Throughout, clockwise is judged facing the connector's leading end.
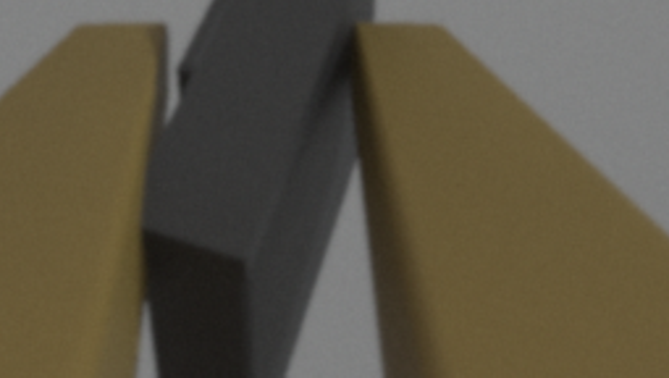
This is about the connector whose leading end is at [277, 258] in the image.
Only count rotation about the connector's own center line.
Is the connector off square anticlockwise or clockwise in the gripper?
anticlockwise
